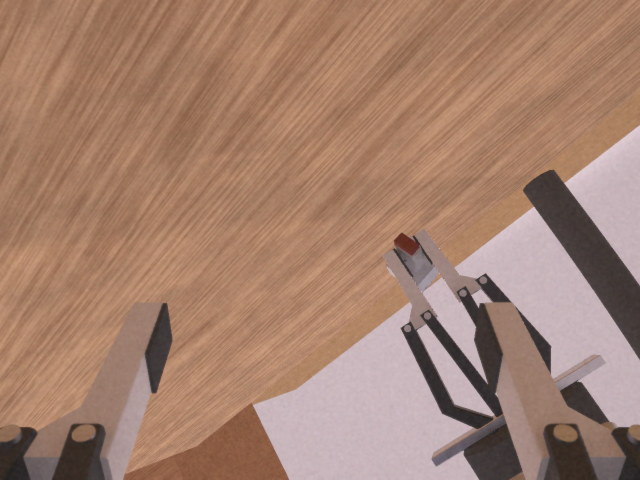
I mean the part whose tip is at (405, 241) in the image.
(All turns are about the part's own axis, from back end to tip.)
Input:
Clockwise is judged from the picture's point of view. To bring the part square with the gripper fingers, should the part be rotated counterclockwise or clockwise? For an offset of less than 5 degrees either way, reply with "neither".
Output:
clockwise
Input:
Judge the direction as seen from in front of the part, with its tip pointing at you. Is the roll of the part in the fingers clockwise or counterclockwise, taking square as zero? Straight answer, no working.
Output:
counterclockwise
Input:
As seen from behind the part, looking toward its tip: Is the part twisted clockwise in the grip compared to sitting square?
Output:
yes
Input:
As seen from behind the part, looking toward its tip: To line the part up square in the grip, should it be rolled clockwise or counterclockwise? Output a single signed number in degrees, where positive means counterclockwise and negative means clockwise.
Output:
+19
